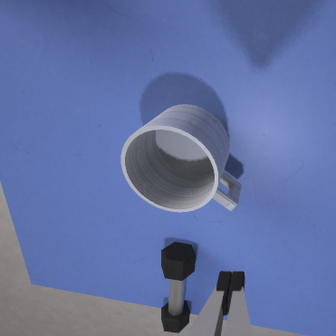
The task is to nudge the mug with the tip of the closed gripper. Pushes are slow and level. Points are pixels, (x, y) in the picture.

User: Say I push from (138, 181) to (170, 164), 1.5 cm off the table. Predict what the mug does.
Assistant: It slides along with almost no turn.

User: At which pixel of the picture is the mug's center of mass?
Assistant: (189, 157)

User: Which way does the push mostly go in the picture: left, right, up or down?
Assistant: right
